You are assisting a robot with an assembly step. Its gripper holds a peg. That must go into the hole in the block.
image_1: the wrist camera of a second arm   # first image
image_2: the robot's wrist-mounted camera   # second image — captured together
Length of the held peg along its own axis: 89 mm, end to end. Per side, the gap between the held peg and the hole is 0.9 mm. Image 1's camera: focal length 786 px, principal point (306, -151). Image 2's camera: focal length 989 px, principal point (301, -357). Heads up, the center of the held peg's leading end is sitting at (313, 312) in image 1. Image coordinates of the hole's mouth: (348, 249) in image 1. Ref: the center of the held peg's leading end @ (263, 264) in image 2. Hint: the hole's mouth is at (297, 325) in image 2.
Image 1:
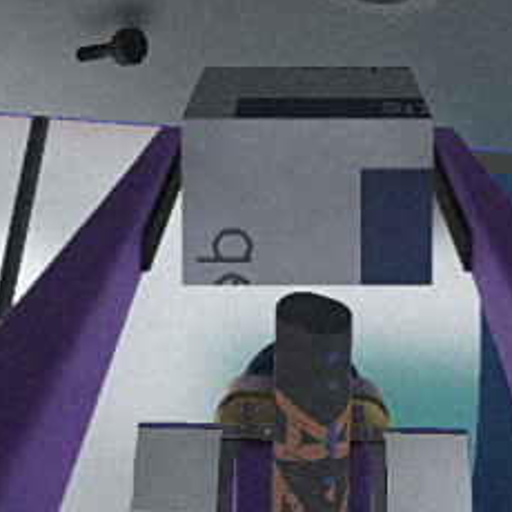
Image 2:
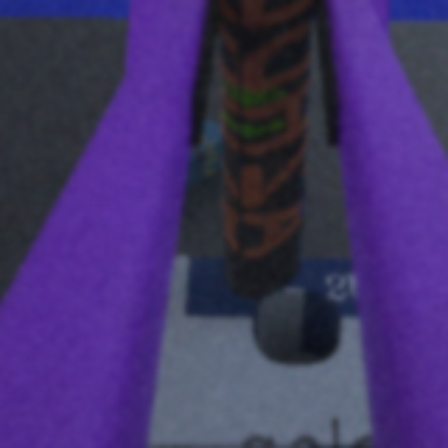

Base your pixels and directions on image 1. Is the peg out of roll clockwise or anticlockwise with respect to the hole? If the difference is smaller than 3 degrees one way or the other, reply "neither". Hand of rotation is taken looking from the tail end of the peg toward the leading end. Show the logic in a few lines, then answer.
Across its leading end, its midline runs from (279, 300) to (350, 324)
Matched to the hole, that would run from (274, 311) to (353, 312)
So it's rolled about 26° anticlockwise
Answer: anticlockwise
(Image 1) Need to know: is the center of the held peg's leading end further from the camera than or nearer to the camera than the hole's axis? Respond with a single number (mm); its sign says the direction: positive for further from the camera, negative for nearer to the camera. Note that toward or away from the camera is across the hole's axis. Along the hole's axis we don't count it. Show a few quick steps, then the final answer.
Image 1: leading end at (313, 312), hole at (348, 249)
Image 2: leading end at (263, 264), hole at (297, 325)
Let g be the gap along the axis, d the offset away from image 1's camera, and s the offset to the right in image 1
s ≈ -5.7 mm
In image 1 it looks 9.3 mm out along the axis: 0.89 g - 0.46 d - 0.01 s = 9.3
In image 2 it looks 7.8 mm out along the axis: 0.48 g - 0.87 d + 0.12 s = 7.8
Solving: g = 7.5 mm, d = -5.6 mm
Answer: -5.6
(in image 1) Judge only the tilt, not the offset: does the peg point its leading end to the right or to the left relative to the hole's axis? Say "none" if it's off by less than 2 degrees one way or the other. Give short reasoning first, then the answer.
Leading end at (313, 312)
30 mm back along its center line: (309, 488)
If it were straight, that would be at (313, 494)
The difference has a component of 4.4 px to the left
At about 6.09 px/mm, that's 4.4 / 6.09 = 0.7 mm
Its tail end leans asin(0.7 / 30) = 1° that way, so its leading end points to the right
Answer: none
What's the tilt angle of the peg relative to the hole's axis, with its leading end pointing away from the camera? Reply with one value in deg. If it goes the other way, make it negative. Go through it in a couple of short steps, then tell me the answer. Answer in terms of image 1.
Leading end at (313, 312)
30 mm back along its center line: (309, 488)
If it were straight, that would be at (313, 494)
The difference has a component of 6.4 px further from the camera
At about 5.03 px/mm, that's 6.4 / 5.03 = 1.3 mm
Its tail end leans asin(1.3 / 30) = 2° that way, so its leading end points nearer to the camera
Answer: -2
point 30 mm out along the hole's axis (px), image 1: (348, 424)
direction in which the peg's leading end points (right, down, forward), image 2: [-0.03, 0.87, 0.49]
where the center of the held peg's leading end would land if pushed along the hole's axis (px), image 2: (261, 291)
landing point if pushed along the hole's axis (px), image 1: (313, 266)
